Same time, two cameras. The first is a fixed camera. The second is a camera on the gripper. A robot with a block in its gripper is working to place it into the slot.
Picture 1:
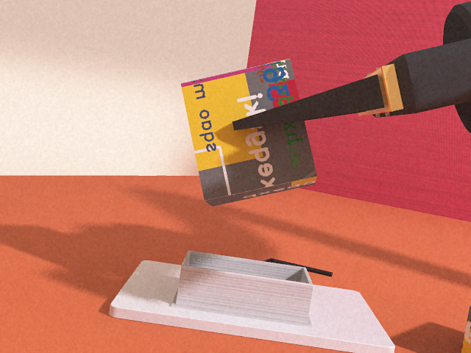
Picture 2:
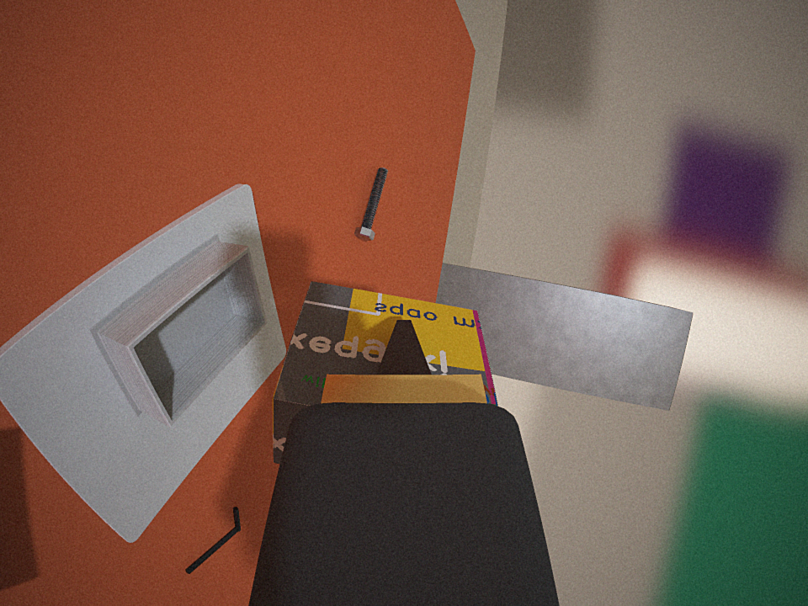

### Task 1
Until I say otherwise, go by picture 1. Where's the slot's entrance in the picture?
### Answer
[247, 266]
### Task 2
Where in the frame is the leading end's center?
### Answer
[261, 192]
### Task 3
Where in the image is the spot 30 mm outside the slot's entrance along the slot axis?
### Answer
[255, 209]
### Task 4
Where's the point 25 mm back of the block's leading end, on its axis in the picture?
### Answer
[251, 145]
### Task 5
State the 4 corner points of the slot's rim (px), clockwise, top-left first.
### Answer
[191, 251], [303, 267], [309, 283], [185, 265]
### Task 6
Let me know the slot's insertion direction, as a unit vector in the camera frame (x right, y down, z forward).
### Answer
[-0.14, 0.99, 0.09]
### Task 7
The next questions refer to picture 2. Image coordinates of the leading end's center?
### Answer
[291, 365]
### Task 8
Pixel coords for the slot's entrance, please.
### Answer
[208, 333]
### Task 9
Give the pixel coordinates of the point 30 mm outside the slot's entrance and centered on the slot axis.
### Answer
[272, 353]
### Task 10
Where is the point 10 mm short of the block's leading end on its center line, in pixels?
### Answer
[322, 371]
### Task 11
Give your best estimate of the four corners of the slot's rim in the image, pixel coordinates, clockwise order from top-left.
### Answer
[133, 347], [247, 252], [264, 322], [172, 421]
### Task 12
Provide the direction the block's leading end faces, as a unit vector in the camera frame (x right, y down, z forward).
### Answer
[-0.98, -0.17, -0.11]
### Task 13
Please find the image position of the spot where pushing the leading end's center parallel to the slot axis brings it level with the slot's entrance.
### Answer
[206, 337]
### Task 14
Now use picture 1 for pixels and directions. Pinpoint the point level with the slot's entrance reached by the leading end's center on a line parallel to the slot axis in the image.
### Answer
[250, 266]
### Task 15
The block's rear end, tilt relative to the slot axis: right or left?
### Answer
left
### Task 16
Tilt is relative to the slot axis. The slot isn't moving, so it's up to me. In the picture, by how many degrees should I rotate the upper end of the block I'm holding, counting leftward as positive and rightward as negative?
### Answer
-21°
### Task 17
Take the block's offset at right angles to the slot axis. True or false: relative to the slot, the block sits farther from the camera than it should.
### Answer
True
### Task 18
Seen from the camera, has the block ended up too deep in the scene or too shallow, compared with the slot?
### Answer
Too deep
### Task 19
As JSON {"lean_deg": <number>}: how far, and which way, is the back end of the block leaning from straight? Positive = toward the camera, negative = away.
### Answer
{"lean_deg": -13}
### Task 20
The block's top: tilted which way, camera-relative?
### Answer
Away from the camera.
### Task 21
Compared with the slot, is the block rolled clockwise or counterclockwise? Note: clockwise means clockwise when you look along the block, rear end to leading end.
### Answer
clockwise
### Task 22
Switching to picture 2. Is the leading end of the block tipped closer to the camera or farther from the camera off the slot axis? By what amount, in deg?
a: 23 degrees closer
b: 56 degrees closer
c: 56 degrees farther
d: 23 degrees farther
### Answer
a
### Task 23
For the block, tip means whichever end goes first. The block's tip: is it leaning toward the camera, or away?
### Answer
toward
